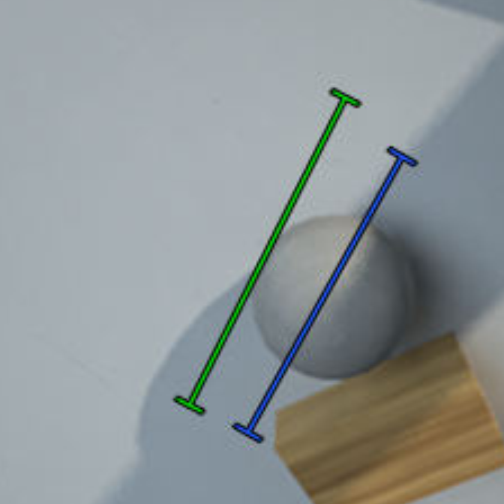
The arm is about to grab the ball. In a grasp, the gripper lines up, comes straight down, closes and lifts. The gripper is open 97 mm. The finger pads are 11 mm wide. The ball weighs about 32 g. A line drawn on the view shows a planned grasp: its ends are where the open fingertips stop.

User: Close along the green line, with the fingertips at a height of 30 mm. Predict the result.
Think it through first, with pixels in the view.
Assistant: Open fingertips: (189, 405) and (345, 97)
Way in: clear.
The fingers overlap it by 7 mm from their tips.
They meet a corner or a slope.
That's too steep for friction to hold.
Answer: It slips out as the fingers close.
